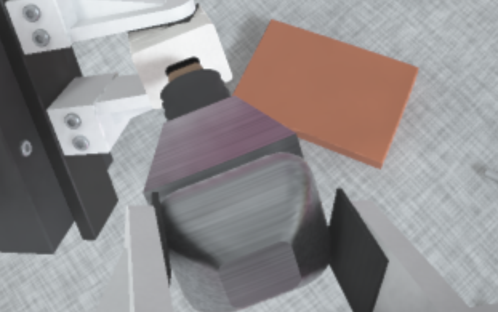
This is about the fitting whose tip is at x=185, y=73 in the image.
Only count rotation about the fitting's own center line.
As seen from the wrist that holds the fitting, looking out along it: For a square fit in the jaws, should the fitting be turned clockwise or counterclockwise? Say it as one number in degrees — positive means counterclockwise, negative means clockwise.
-24

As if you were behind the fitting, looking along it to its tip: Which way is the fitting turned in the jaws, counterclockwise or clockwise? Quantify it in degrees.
counterclockwise, 24°

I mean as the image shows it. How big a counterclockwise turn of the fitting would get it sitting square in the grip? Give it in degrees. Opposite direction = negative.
-24

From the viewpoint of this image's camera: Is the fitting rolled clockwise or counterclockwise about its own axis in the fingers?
counterclockwise
